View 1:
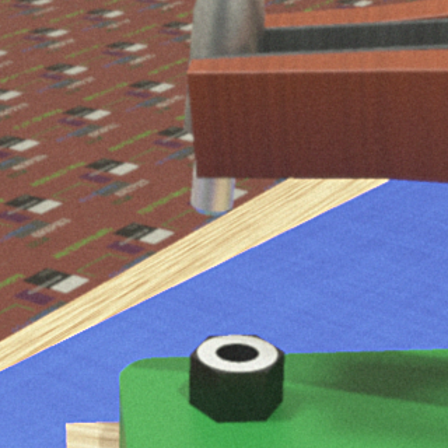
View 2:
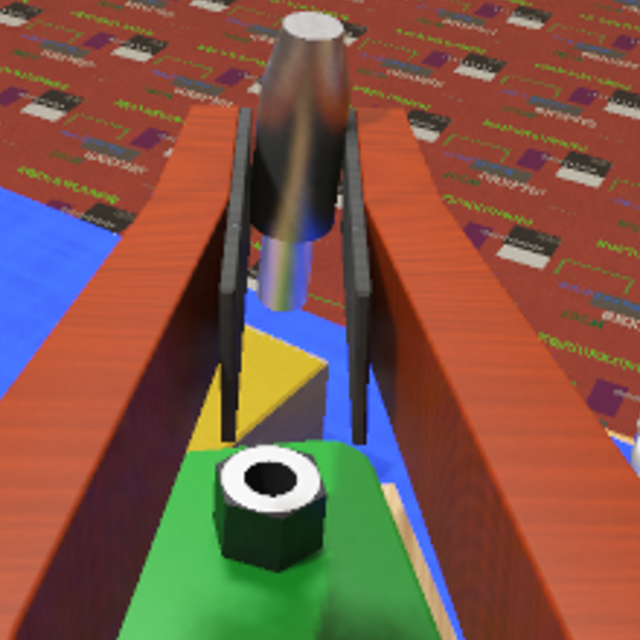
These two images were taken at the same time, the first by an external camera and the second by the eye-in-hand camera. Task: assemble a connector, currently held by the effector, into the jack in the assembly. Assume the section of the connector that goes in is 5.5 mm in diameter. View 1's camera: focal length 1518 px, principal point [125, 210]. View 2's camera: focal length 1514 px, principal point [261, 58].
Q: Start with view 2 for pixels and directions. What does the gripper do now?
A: Swing the connector's rear end 2° left and 4° to the far side, pivoting on its bottom. Shift the connector 3.9 mm to the near side. Then slide it straight in.
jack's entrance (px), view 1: [237, 353]
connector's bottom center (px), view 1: [211, 210]
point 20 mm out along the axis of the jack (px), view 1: [240, 216]
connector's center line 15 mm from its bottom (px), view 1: [221, 100]
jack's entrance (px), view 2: [270, 478]
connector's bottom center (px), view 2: [281, 301]
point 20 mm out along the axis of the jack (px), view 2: [280, 328]
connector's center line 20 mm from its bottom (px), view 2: [299, 143]
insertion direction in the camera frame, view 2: [-0.05, 0.91, 0.42]
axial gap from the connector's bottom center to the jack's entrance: 20.7 mm
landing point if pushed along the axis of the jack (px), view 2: [270, 455]
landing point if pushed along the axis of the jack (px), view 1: [208, 351]

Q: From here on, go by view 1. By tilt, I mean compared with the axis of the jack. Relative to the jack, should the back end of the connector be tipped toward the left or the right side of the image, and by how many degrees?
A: Toward the left side, 4 degrees

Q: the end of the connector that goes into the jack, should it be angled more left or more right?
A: right

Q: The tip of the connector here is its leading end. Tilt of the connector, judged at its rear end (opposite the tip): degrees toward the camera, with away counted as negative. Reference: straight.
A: -2°

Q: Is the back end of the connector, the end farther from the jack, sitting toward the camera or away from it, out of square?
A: Away from it
